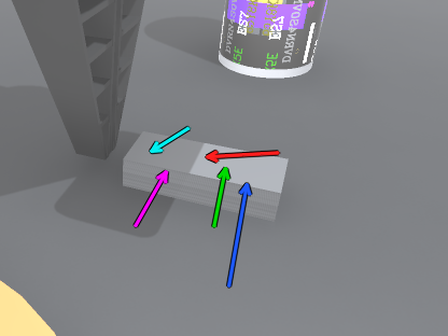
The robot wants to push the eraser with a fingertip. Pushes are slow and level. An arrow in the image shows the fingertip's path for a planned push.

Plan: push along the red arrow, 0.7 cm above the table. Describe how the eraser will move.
It slides along with almost no turn.
